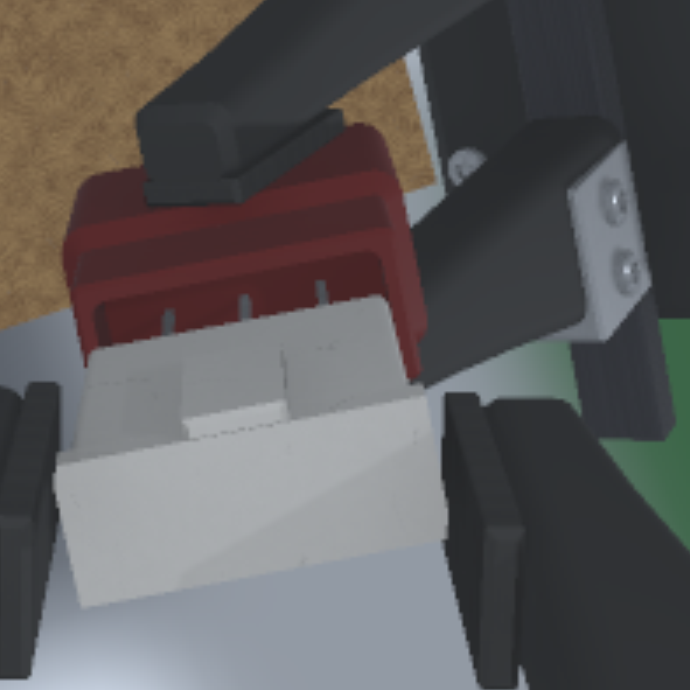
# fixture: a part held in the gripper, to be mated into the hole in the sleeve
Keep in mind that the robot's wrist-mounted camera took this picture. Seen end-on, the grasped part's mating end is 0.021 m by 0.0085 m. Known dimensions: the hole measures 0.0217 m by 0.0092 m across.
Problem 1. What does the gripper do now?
It's lined up and straight, so guide it straight in.

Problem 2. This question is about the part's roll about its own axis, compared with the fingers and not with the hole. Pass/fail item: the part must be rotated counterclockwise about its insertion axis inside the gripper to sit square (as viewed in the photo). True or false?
False

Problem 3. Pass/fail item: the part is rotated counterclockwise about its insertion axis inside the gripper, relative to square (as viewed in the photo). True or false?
True
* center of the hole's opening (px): (246, 334)
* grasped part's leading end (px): (247, 379)
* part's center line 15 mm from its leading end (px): (250, 468)
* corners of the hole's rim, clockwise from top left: (89, 303), (379, 247), (402, 365), (115, 420)
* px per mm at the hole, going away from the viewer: 13.0
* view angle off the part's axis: 21°
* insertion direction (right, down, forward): [0.00, -0.14, 0.99]

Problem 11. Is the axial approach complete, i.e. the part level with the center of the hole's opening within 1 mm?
no
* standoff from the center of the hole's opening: 9.1 mm
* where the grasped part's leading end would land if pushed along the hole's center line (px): (246, 333)
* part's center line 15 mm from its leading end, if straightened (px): (251, 468)
